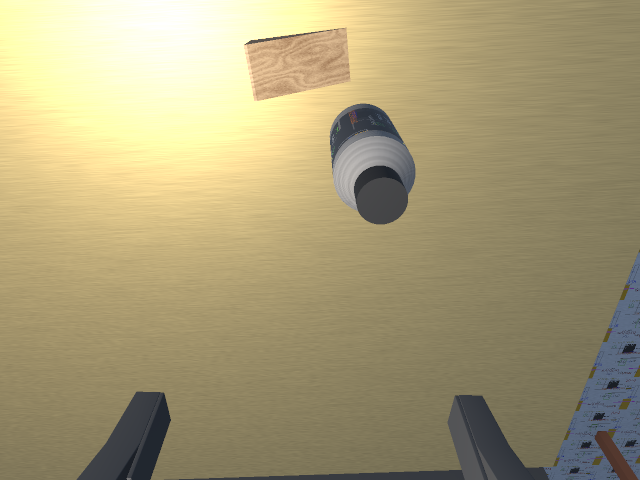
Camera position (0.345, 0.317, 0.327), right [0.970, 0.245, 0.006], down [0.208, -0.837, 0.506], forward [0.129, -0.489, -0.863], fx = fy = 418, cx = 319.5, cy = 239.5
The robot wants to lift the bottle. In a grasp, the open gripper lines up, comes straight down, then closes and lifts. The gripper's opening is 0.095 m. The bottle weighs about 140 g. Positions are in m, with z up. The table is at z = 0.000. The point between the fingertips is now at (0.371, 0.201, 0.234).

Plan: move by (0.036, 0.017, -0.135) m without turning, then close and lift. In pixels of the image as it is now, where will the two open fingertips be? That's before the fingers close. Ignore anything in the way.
(299, 208) and (455, 211)

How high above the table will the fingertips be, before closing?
0.099 m

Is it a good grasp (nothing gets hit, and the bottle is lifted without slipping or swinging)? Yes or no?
No

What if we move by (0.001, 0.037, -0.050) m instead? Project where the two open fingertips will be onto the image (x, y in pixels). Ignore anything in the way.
(216, 237) and (455, 241)

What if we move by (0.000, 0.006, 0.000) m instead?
(169, 394) and (457, 397)

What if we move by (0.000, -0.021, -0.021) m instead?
(180, 395) and (415, 397)

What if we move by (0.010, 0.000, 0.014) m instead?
(186, 450) and (492, 453)
